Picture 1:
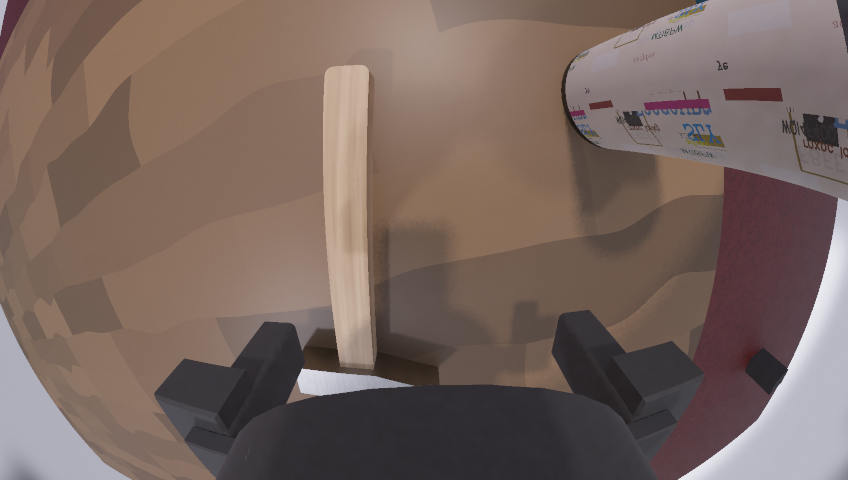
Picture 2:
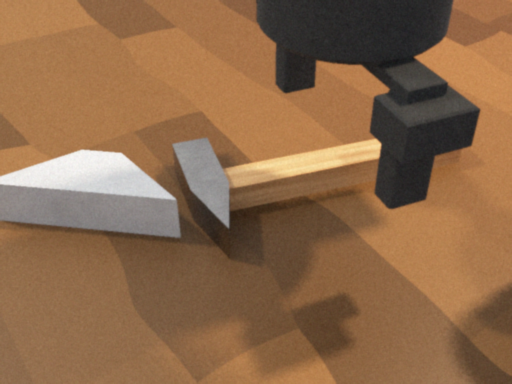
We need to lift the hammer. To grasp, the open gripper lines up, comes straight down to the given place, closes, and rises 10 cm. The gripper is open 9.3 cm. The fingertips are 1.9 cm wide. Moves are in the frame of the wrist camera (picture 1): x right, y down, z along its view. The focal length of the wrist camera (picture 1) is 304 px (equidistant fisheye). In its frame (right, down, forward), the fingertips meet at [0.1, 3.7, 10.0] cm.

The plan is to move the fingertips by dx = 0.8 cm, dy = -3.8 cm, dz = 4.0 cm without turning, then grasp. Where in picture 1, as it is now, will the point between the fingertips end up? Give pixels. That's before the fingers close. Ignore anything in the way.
[445, 235]

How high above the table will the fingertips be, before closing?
0.8 cm

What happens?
A finger hits the hammer on the way in.

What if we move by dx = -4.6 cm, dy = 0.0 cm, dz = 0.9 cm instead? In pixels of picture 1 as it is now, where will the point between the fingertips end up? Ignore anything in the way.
[310, 334]

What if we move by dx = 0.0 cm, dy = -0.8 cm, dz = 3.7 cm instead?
[426, 303]
